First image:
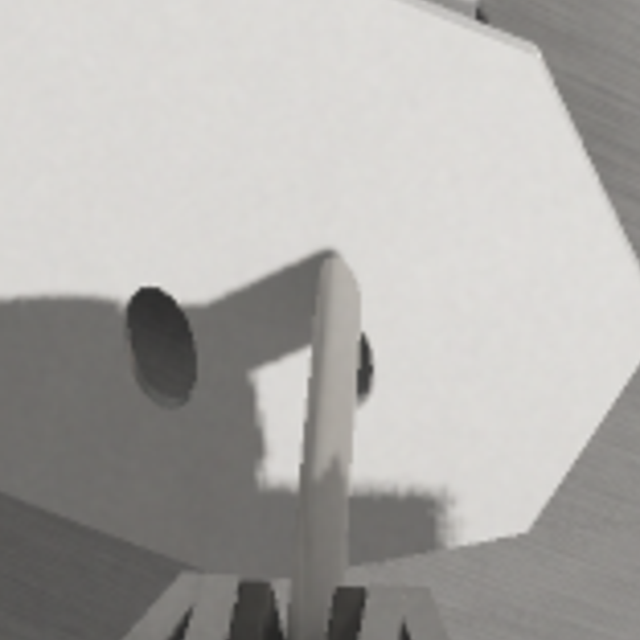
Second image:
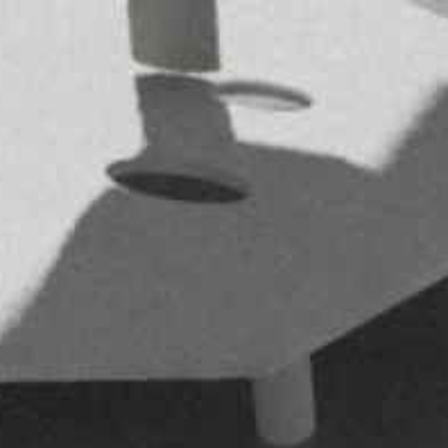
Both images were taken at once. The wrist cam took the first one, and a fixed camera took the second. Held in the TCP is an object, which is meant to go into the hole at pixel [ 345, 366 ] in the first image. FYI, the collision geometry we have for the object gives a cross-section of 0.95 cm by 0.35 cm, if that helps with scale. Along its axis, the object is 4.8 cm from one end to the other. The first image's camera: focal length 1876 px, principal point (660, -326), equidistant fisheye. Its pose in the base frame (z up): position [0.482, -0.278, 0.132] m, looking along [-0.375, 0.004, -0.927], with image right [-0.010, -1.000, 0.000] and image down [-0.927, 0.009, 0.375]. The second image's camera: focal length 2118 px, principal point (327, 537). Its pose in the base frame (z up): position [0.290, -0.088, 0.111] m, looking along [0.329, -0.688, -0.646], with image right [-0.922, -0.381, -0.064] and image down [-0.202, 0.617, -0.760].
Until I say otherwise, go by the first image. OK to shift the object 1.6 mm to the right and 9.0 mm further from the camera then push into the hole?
Not yet. Swing the object's back end 5 degrees to the left, pivoting on its tip. Roll it 3 degrees clockwise, as seen from its back end. Then make that move, and push it straight in.
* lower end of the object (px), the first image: (339, 299)
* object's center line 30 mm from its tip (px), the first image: (318, 573)
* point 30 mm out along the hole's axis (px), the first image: (293, 632)
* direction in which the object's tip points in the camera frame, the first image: [-0.08, -0.38, 0.92]
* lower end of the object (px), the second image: (175, 63)
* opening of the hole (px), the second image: (261, 94)
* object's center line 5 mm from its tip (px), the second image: (172, 13)
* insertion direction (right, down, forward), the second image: [0.06, 0.76, 0.65]
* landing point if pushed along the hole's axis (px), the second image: (177, 78)
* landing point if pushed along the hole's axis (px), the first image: (342, 287)

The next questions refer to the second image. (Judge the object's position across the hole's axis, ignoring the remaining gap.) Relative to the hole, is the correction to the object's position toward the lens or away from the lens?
Toward the lens
